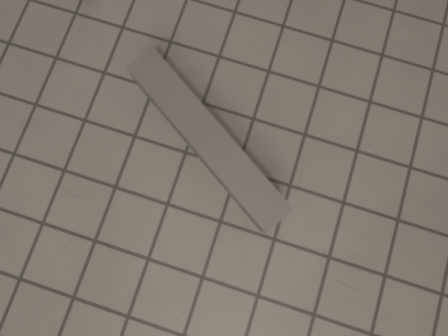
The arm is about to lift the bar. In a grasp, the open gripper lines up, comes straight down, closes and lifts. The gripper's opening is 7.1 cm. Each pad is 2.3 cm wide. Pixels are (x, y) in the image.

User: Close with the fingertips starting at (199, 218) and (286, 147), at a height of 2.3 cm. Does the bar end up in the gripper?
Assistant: Yes.
